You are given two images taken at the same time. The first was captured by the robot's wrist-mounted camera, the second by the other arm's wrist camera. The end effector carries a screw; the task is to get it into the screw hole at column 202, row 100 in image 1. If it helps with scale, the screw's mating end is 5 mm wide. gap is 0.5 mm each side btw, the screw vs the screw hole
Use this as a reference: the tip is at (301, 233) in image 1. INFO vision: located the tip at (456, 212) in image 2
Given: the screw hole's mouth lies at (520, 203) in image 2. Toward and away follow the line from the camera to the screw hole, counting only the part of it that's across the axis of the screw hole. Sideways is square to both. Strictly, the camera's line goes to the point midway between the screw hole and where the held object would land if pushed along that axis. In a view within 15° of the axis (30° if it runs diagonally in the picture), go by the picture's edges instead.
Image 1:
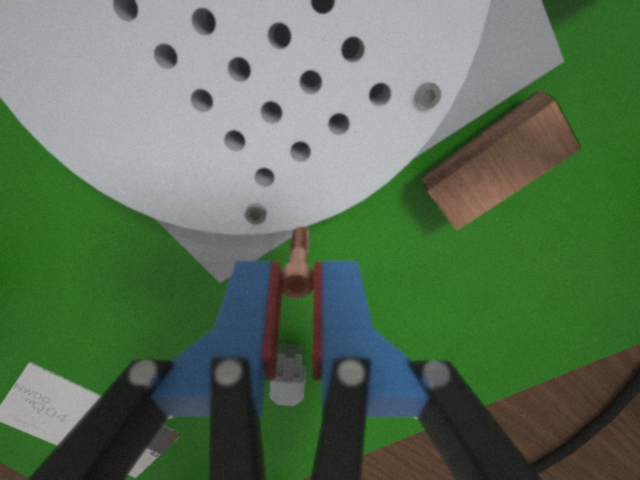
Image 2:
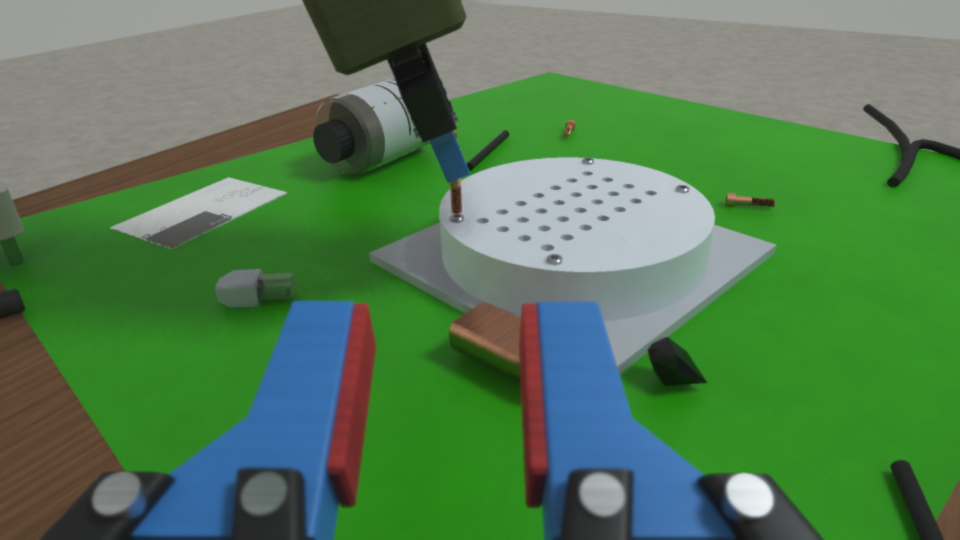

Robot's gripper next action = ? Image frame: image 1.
Move the screw 39.6 mm to the left and 18.6 mm toward the viewer. Then slide it straight in.
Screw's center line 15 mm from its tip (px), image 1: (298, 260)
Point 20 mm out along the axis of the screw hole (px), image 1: (178, 115)
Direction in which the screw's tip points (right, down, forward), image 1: [0.00, -0.48, 0.88]
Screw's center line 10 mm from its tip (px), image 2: (455, 191)
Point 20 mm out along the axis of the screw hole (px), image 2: (520, 165)
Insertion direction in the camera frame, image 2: [0.03, 0.87, 0.49]
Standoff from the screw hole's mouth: 10.8 mm
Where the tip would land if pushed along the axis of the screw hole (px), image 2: (457, 233)
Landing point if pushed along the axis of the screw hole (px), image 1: (302, 217)
